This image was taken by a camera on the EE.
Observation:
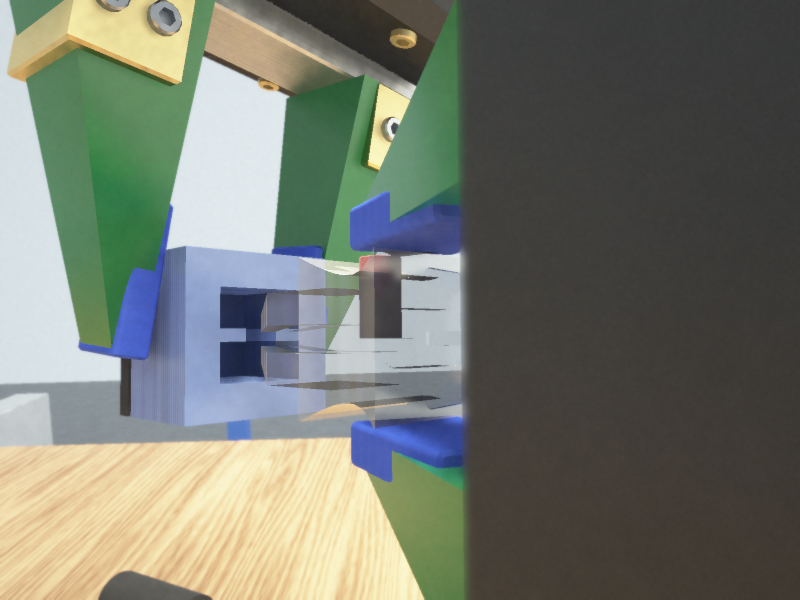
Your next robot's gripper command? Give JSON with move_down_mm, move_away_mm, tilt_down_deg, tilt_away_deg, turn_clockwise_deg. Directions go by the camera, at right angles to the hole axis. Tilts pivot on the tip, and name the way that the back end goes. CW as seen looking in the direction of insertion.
{"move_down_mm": -0.7, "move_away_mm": -0.1, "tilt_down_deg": 0, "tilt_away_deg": 0, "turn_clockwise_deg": 0}
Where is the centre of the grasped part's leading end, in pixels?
(281, 338)
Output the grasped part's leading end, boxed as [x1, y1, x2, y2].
[261, 314, 300, 363]
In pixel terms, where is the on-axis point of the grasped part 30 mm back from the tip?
(416, 338)
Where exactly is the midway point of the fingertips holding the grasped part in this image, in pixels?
(404, 335)
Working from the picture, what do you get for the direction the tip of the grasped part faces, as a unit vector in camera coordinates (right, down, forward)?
[-0.72, 0.04, 0.70]
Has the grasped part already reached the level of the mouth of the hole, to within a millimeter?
no
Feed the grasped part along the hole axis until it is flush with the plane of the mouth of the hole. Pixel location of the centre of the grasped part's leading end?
(261, 338)
